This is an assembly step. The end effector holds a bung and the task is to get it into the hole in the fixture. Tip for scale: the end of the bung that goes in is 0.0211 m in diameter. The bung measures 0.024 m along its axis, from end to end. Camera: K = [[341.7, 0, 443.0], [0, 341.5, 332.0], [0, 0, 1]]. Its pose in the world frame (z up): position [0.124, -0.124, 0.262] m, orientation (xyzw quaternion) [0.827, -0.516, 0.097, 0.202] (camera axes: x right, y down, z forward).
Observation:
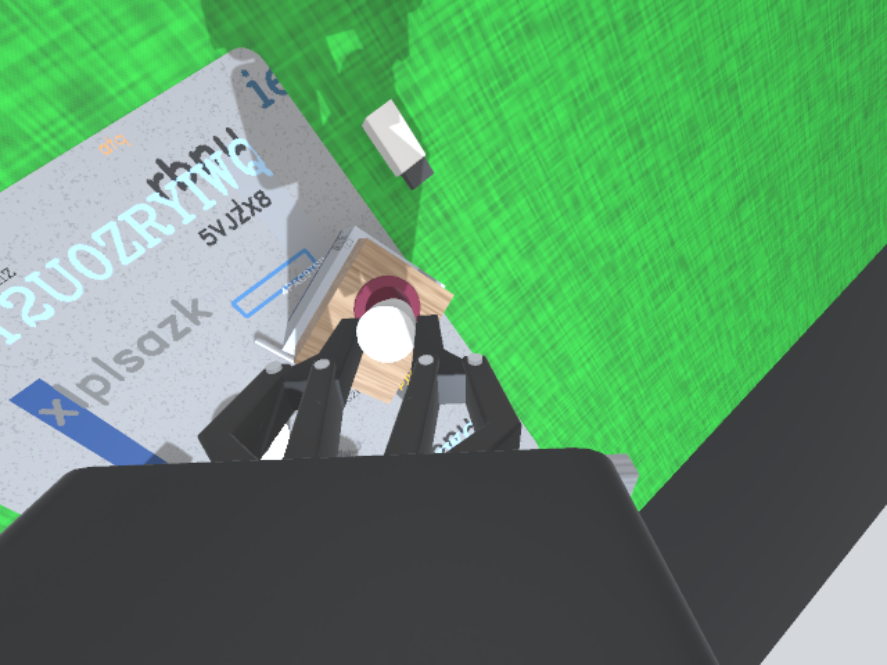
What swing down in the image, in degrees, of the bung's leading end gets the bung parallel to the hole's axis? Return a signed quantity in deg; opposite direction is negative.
4
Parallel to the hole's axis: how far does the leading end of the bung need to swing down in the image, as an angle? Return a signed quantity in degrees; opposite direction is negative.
4
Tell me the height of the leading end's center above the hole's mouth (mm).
12.7 mm
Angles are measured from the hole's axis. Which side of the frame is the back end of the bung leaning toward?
Left
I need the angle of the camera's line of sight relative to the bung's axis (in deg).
18 degrees
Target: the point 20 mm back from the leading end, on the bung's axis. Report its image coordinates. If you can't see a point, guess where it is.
[388, 331]
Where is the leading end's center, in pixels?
[394, 317]
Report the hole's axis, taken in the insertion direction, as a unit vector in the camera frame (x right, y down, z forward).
[-0.37, -0.24, 0.90]
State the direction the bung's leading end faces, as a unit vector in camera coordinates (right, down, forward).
[-0.01, -0.31, 0.95]
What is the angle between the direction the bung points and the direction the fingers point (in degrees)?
12 degrees
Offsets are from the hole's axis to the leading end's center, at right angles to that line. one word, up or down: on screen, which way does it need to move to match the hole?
up
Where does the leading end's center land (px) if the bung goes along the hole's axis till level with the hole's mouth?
[388, 312]
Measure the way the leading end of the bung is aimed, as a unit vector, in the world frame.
[0.23, -0.28, -0.93]
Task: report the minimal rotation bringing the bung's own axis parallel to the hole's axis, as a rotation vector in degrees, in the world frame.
[17, 14, 0]
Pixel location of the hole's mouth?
[388, 309]
